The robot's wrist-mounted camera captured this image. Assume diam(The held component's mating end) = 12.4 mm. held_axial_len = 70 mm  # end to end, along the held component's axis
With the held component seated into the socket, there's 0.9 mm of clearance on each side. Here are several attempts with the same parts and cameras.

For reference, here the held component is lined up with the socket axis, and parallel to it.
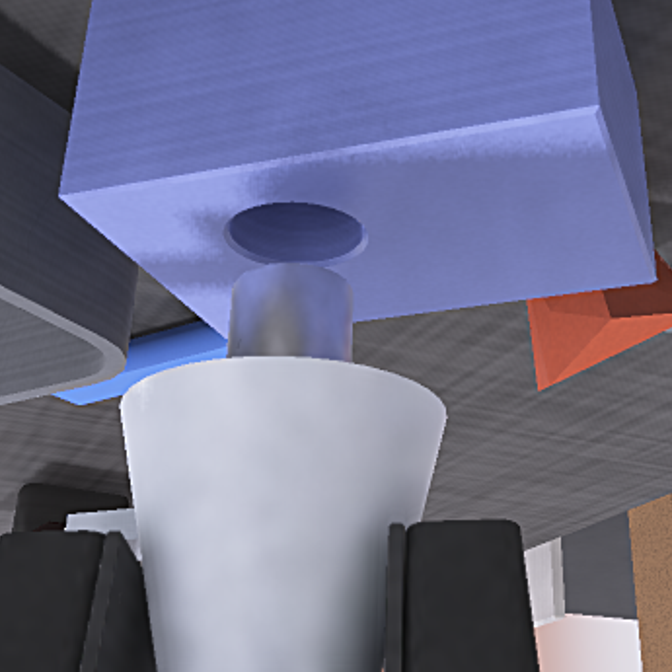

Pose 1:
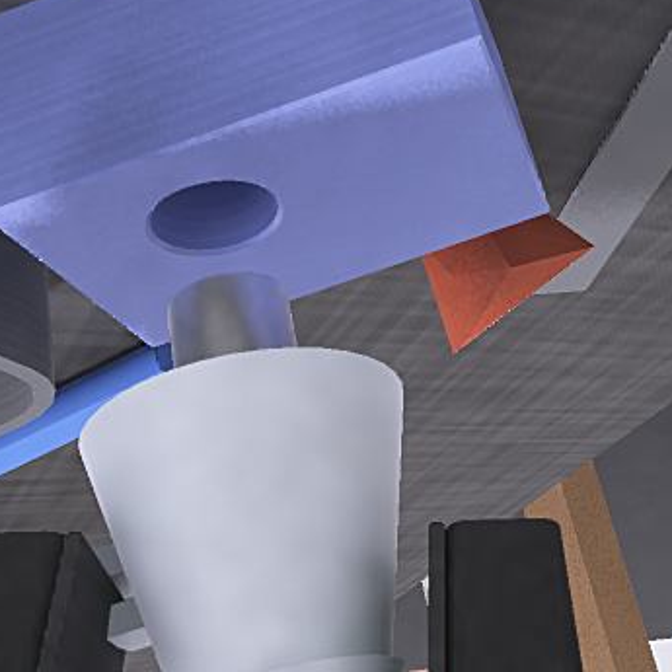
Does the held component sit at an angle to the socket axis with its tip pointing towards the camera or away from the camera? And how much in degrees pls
0°
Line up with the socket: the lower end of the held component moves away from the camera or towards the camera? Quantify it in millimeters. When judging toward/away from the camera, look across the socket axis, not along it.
Away, 3 mm
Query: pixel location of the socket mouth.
[215, 220]
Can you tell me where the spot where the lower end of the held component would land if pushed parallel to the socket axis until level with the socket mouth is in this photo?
[213, 205]

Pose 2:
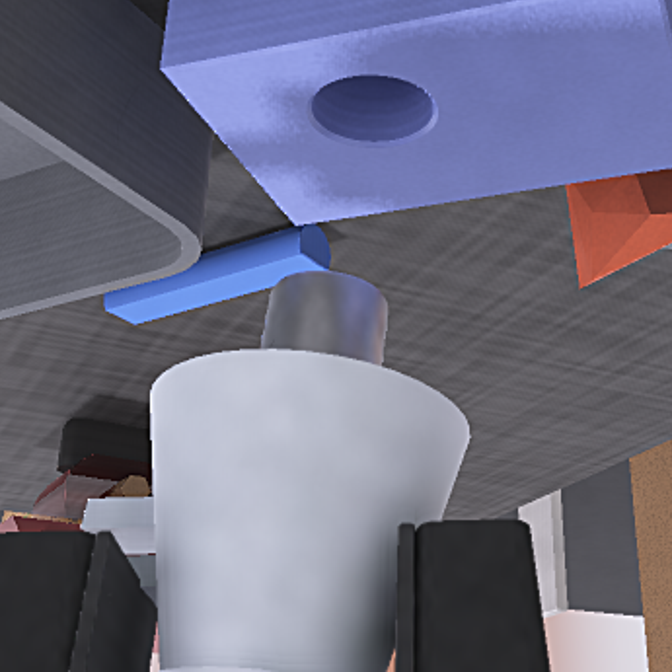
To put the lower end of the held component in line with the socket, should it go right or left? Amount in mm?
Right, 4 mm
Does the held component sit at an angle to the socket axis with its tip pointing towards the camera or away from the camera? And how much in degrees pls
Away, 4°
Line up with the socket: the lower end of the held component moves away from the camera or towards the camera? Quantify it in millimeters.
Away, 1 mm
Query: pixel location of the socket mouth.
[372, 113]
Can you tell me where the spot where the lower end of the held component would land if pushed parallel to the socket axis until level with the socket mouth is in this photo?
[338, 108]

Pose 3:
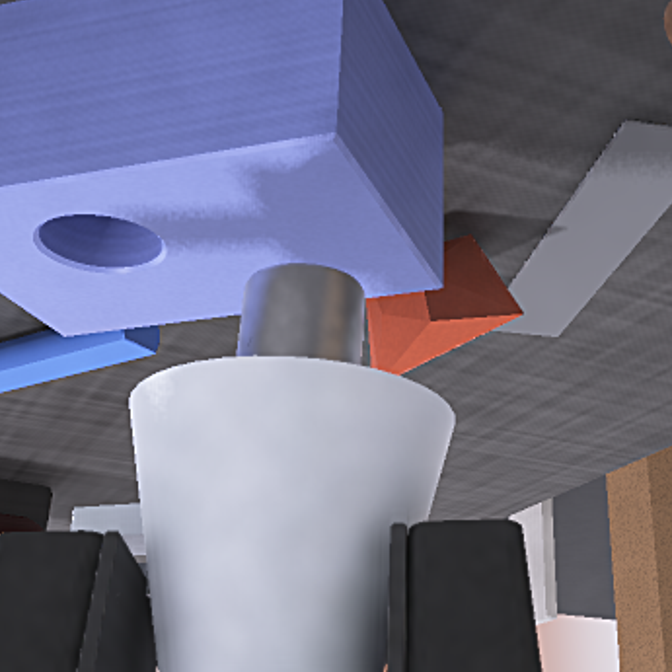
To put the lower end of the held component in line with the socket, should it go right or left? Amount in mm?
Left, 22 mm
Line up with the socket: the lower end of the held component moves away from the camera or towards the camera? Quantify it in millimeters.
Away, 18 mm
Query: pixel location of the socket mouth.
[100, 245]
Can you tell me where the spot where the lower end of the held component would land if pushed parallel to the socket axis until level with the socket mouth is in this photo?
[311, 190]

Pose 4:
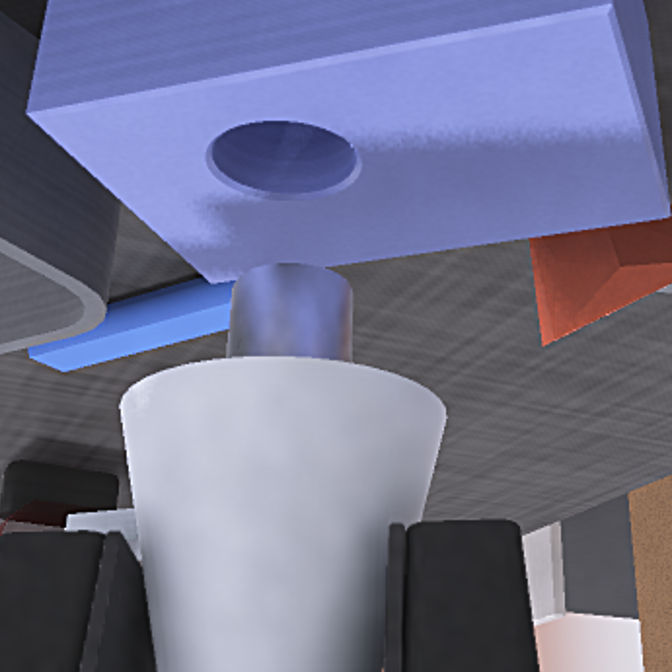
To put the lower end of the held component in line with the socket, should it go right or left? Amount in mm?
Left, 2 mm
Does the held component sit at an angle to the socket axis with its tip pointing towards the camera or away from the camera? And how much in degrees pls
0°
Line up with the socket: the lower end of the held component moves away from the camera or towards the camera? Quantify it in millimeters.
Towards, 11 mm
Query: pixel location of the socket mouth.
[284, 163]
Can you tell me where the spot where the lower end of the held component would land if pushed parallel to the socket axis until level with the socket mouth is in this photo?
[297, 219]

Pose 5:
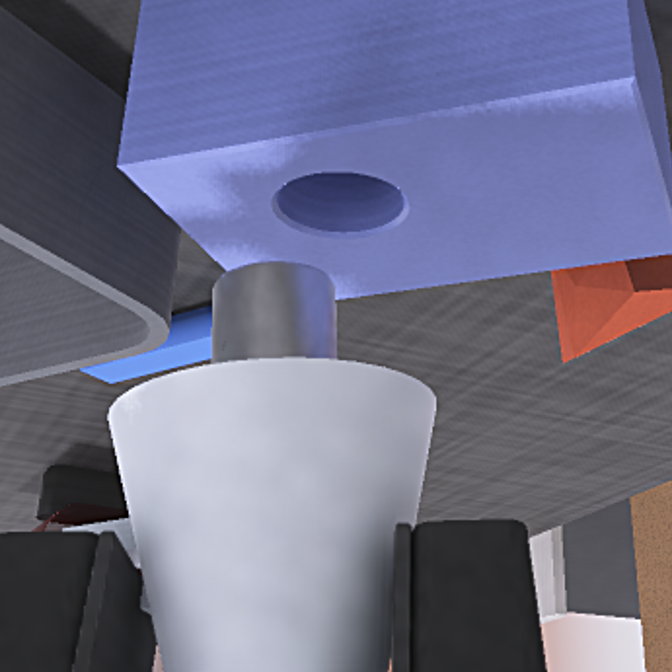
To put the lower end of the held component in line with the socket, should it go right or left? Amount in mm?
Right, 7 mm
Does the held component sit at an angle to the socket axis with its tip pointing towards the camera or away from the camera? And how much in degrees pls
Towards, 1°
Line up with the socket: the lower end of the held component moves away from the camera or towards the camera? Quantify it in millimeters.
Away, 4 mm
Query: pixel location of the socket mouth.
[340, 206]
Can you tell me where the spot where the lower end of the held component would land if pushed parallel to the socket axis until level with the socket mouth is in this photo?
[280, 187]

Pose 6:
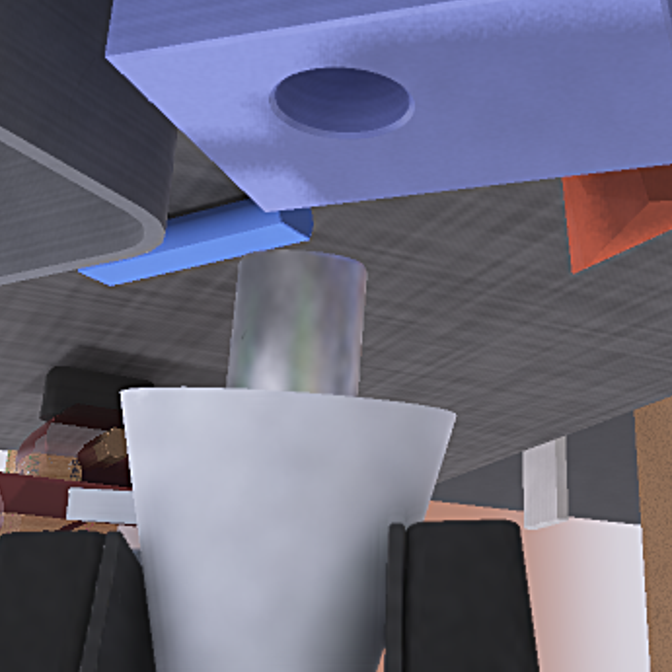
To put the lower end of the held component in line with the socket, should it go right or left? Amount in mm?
Right, 3 mm
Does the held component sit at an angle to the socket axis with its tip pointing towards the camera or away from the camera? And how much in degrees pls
Towards, 11°
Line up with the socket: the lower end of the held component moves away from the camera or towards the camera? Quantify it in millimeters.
0 mm
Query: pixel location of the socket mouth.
[342, 105]
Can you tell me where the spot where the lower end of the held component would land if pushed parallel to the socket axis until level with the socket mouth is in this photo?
[314, 101]

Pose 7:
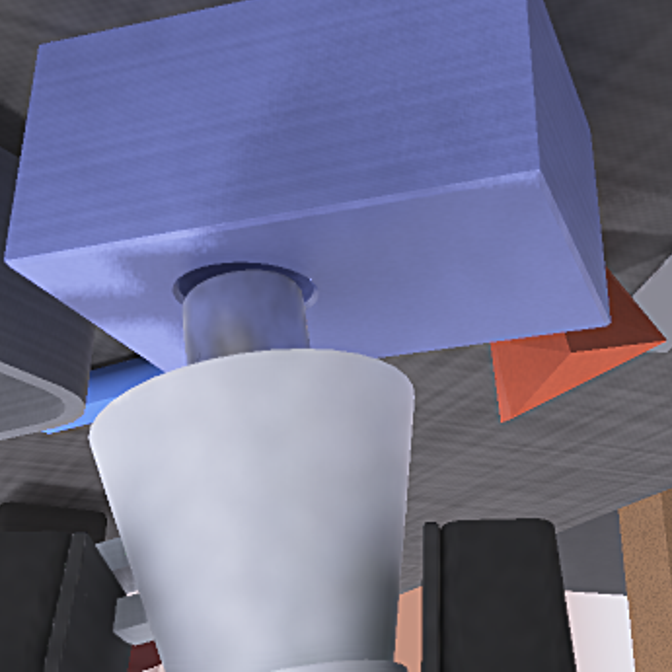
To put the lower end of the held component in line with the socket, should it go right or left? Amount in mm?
0 mm
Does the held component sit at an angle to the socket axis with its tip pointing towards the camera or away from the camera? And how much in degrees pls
Away, 5°
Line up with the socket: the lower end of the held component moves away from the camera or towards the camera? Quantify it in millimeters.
Away, 2 mm
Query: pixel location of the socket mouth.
[246, 293]
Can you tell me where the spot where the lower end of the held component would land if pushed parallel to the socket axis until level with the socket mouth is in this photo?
[242, 287]
